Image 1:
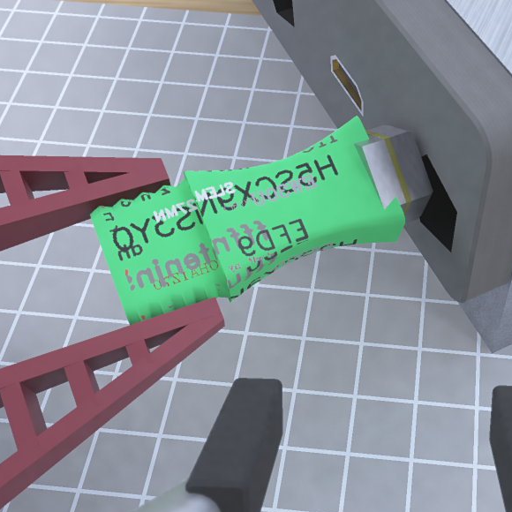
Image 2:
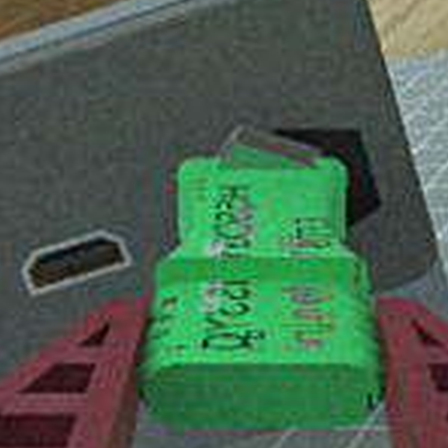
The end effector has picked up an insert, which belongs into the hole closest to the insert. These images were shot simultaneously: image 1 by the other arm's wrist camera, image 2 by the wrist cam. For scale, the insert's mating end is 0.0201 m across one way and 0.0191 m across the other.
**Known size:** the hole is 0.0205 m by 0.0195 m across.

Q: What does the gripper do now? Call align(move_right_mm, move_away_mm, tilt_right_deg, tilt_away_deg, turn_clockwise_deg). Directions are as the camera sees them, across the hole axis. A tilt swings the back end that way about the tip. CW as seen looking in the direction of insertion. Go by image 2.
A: align(7.8, 1.6, 2, 0, -18)
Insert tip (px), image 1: [410, 168]
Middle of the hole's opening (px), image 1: [431, 201]
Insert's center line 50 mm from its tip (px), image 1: [163, 252]
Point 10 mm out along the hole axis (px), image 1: [386, 219]
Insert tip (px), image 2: [261, 187]
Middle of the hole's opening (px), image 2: [315, 185]
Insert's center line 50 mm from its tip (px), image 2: [261, 348]
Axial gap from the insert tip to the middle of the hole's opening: 1 mm
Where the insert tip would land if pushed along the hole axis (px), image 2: [261, 185]
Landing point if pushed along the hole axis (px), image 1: [413, 166]
